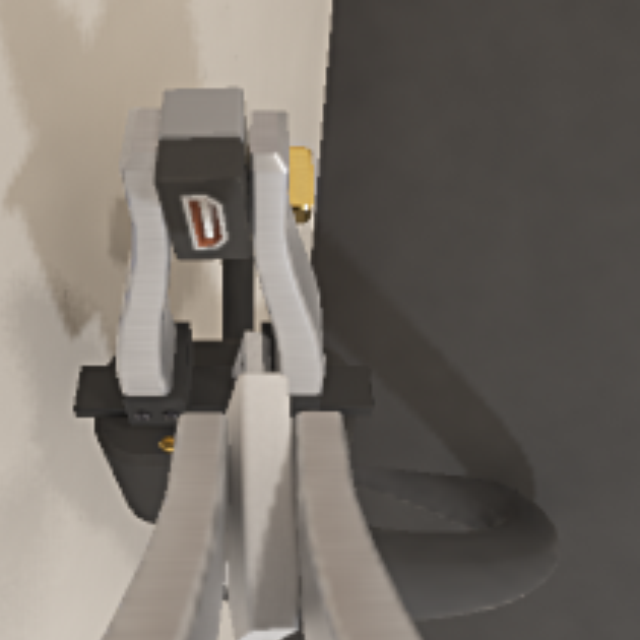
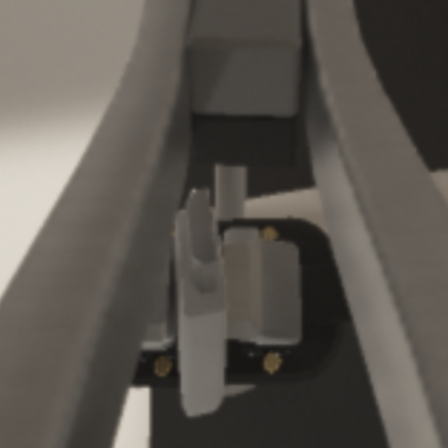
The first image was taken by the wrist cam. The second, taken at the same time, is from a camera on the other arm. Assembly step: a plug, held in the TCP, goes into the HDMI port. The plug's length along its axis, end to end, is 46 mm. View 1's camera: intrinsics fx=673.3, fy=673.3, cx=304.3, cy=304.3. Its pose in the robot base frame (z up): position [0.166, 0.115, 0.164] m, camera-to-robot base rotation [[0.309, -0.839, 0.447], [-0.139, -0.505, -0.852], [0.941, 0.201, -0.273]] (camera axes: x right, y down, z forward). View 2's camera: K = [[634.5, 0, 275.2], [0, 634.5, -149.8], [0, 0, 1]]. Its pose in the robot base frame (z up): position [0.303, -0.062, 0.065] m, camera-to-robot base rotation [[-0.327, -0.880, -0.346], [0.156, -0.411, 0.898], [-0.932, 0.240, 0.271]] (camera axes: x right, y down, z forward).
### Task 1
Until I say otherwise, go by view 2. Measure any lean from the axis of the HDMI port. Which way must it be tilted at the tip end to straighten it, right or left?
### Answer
left

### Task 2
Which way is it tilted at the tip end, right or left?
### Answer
right

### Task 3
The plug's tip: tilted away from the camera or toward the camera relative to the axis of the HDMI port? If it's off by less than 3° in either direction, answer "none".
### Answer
none

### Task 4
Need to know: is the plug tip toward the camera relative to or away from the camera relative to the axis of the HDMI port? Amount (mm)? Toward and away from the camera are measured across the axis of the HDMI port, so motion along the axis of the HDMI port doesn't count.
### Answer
Toward, 2.7 mm

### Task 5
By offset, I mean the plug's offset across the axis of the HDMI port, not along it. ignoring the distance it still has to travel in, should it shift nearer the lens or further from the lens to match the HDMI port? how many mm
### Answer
further from the lens, 2.7 mm

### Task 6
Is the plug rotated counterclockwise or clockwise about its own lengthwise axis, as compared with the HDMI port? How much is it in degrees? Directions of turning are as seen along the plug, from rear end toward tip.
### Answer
Clockwise, 13°
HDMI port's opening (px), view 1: [206, 223]
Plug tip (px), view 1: [251, 350]
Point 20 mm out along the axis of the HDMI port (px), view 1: [202, 313]
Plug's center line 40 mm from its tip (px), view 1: [262, 593]
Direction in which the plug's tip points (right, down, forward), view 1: [-0.08, -0.85, 0.51]
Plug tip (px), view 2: [200, 223]
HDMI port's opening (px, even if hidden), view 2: [249, 103]
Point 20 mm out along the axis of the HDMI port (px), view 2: [249, 185]
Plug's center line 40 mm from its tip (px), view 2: [198, 351]
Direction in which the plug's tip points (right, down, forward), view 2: [0.06, -0.91, -0.42]
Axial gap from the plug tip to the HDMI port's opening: 25.6 mm
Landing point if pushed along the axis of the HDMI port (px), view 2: [195, 119]
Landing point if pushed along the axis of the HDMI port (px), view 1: [252, 233]

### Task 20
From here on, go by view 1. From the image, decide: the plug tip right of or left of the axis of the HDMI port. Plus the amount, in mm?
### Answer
Right, 8.8 mm
